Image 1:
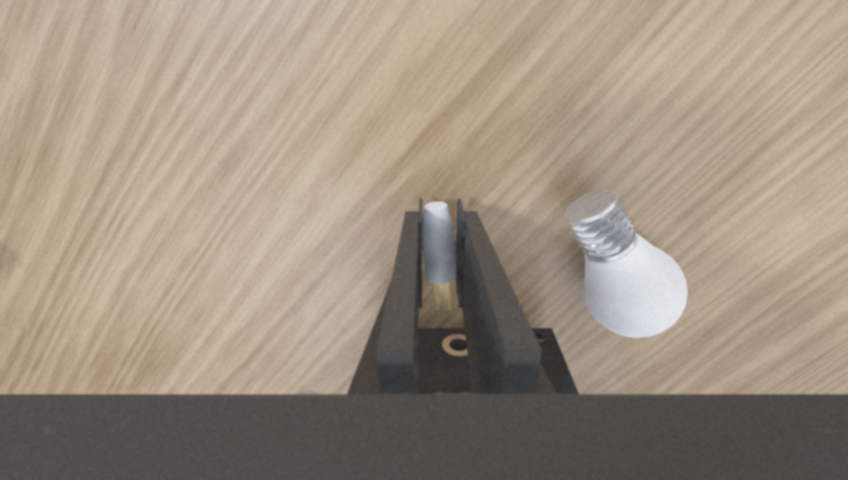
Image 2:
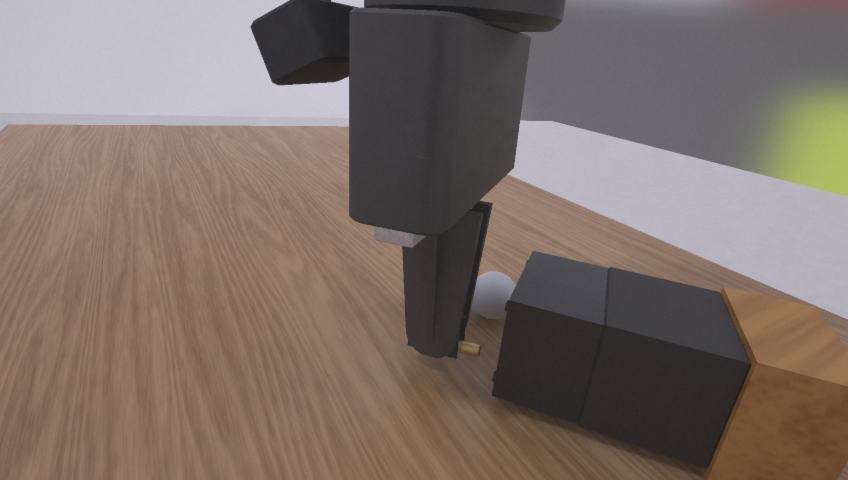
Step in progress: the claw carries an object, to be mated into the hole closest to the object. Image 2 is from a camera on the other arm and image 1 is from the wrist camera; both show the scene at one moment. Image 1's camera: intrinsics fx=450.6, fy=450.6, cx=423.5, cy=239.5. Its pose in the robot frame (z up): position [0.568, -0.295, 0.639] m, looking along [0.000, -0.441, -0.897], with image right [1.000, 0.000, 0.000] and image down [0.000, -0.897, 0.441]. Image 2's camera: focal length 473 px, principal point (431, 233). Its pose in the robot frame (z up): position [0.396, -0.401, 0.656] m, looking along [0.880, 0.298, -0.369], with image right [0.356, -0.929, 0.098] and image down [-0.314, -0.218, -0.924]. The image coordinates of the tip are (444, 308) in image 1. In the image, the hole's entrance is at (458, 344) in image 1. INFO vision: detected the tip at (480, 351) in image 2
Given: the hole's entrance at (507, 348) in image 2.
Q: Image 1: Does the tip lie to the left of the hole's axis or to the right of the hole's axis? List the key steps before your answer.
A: Tip at (444, 308), hole at (458, 344)
Gap along the axis ≈ 10.9 mm
Pushed straight in, it lands at (443, 338)
Its miss has a component of 15.4 px left
Scale that way ≈ 3.4 px/mm
Offset = 15.4 / 3.4 = 4.5 mm
=> left
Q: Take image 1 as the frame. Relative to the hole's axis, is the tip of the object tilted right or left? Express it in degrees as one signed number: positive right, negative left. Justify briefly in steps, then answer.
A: Tip at (444, 308)
30 mm back along its center line: (436, 211)
If it were straight, that would be at (446, 211)
The difference has a component of 10.6 px left
At about 3.88 px/mm, that's 10.6 / 3.88 = 2.7 mm
Its back end leans asin(2.7 / 30) = 5° that way, so its tip points right
=> 5
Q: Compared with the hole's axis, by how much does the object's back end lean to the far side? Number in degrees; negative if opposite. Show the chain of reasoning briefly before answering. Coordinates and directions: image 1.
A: Tip at (444, 308)
30 mm back along its center line: (436, 211)
If it were straight, that would be at (446, 211)
The difference has a component of 0.5 px to the near side
At about 1.5 px/mm, that's 0.5 / 1.5 = 0.3 mm
Its back end leans asin(0.3 / 30) = 1° that way, so its tip points to the far side
=> -1
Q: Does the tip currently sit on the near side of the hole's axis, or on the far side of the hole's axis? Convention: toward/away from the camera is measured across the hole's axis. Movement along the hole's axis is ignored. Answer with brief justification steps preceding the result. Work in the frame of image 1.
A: Image 1: tip at (444, 308), hole at (458, 344)
Image 2: tip at (480, 351), hole at (507, 348)
Let g be the gap along the axis, d the offset away from image 1's camera, and s the offset to the right in image 1
s ≈ -4.5 mm
In image 1 it looks 10.0 mm out along the axis: 0.78 g + 0.63 d + 0.01 s = 10.0
In image 2 it looks 11.0 mm out along the axis: 1.0 g - 0.06 d - 0.07 s = 11.0
Solving: g = 10.8 mm, d = 2.5 mm
=> far side
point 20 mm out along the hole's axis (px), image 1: (461, 286)
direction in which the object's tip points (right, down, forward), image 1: [0.09, 0.89, 0.44]
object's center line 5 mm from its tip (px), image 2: (469, 348)
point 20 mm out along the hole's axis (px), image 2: (464, 335)
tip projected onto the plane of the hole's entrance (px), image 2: (504, 358)
